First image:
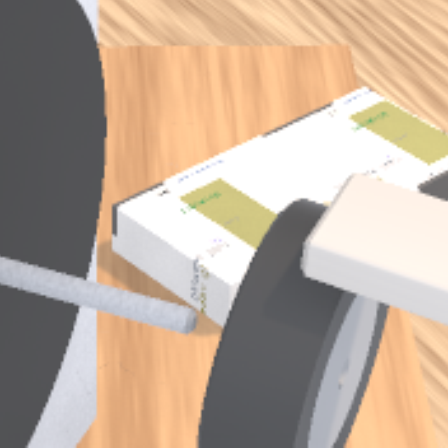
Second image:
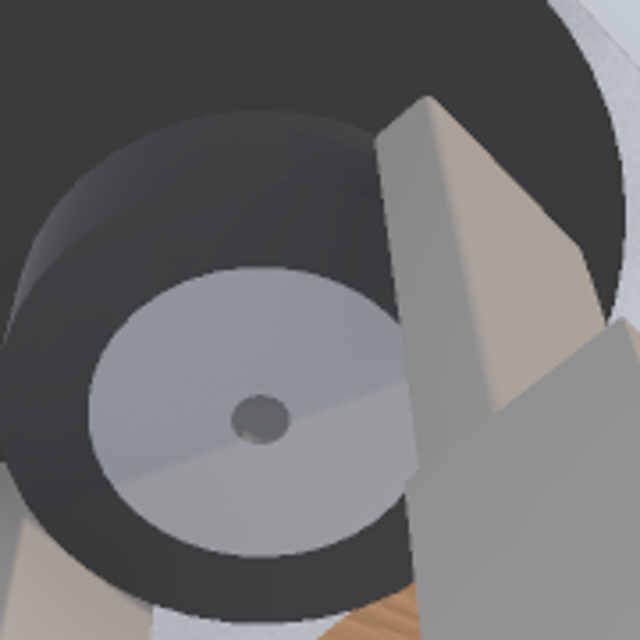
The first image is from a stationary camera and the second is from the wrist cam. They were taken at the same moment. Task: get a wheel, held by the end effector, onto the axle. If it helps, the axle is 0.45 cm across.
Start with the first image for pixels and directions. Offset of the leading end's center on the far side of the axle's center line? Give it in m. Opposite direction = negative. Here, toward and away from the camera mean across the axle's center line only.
-0.006

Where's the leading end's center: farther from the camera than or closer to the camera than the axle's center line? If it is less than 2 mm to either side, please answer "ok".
Closer

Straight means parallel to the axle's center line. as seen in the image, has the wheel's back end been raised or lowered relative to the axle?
it's been lowered.

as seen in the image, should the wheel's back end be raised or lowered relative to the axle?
it should be raised.

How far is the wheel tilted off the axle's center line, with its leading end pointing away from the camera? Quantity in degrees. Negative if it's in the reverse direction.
-3
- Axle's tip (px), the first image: (194, 323)
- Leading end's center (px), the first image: (254, 341)
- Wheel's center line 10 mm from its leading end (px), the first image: (310, 361)
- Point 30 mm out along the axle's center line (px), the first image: (360, 368)
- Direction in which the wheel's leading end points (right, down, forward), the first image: [-0.91, -0.26, 0.32]
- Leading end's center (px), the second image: (261, 334)
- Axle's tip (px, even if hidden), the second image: (261, 328)
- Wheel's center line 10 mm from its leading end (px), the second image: (261, 386)
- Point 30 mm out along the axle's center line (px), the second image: (281, 469)
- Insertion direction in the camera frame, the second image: [-0.03, -0.43, 0.90]
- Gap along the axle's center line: 0.013 m
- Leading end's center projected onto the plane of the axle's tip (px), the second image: (253, 281)
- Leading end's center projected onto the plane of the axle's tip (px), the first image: (184, 322)
